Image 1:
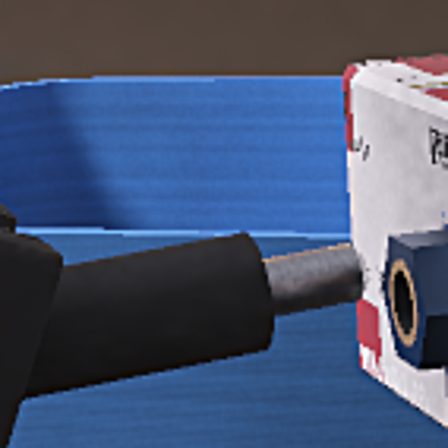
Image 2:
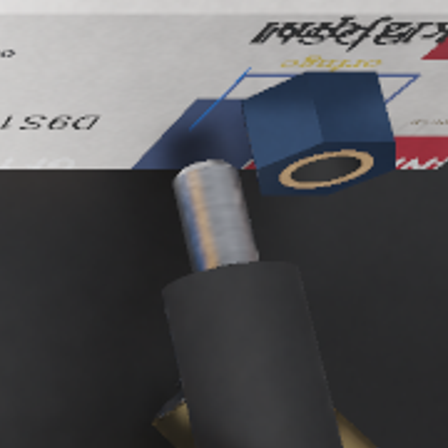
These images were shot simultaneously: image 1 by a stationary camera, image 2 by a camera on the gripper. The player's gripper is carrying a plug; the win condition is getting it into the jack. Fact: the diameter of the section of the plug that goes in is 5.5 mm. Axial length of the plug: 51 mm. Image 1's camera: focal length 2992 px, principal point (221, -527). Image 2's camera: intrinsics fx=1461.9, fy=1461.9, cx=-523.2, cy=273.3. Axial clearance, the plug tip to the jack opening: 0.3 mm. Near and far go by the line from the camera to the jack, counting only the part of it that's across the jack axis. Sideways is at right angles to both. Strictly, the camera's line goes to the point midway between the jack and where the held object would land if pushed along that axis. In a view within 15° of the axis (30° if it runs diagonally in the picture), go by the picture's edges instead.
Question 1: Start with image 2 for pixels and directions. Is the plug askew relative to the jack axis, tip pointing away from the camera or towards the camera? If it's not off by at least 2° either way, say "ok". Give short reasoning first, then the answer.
Tip at (202, 168)
20 mm back along its center line: (251, 378)
If it were straight, that would be at (245, 374)
The difference has a component of 4.9 px away from the camera
At about 3.19 px/mm, that's 4.9 / 3.19 = 1.5 mm
Its rear end leans asin(1.5 / 20) = 4° that way, so its tip points towards the camera
Answer: Towards
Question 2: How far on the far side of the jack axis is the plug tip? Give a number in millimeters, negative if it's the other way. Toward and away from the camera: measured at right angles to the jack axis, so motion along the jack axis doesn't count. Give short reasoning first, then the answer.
Image 2: tip at (202, 168), jack at (325, 169)
Image 1: tip at (361, 270), jack at (403, 302)
Let g be the gap along the axis, d the offset away from image 2's camera, and s the offset to the right in image 2
s ≈ -9.8 mm
In image 2 it looks -2.4 mm out along the axis: 0.93 g + 0.38 d + 0.01 s = -2.4
In image 1 it looks -3.4 mm across the axis (down is positive): 0.95 d - 0.31 s = -3.4
Solving: g = 0.3 mm, d = -6.8 mm
Answer: -6.8
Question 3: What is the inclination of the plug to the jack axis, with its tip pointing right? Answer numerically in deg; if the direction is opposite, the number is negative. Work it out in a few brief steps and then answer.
Tip at (202, 168)
20 mm back along its center line: (251, 378)
If it were straight, that would be at (245, 374)
The difference has a component of 4.9 px right
At about 12.77 px/mm, that's 4.9 / 12.77 = 0.4 mm
Its rear end leans asin(0.4 / 20) = 1° that way, so its tip points left
Answer: -1
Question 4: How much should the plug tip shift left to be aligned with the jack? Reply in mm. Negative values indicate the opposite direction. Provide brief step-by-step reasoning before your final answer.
Tip at (202, 168), jack at (325, 169)
Gap along the axis ≈ 0.3 mm
Pushed straight in, it lands at (202, 165)
Its miss has a component of 119.7 px left
Scale that way ≈ 12.25 px/mm
Offset = 119.7 / 12.25 = 9.8 mm
Answer: -9.8
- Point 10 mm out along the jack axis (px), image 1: (300, 315)
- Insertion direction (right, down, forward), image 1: [0.96, -0.04, 0.26]
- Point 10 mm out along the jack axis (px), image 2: (349, 269)
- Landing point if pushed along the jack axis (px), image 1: (363, 270)
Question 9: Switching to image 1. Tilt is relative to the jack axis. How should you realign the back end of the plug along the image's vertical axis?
Tilt it up
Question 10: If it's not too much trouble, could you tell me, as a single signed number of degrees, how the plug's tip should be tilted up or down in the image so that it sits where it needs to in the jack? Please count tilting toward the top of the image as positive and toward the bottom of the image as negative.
-4°
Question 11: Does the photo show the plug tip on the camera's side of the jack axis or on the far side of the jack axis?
Far side
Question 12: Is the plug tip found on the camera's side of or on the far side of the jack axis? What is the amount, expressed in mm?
Far side, 11.4 mm
